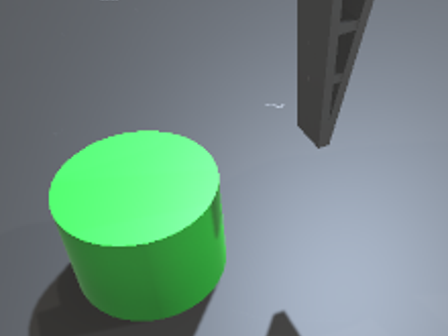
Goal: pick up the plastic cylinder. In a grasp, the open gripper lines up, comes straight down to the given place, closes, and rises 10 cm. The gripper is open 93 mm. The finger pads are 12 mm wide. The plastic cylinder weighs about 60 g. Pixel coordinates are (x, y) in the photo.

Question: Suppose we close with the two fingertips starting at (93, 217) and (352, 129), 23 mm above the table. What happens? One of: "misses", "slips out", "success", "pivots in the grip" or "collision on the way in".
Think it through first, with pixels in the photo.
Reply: Way in: a finger hits the plastic cylinder at (90, 203).
Answer: collision on the way in
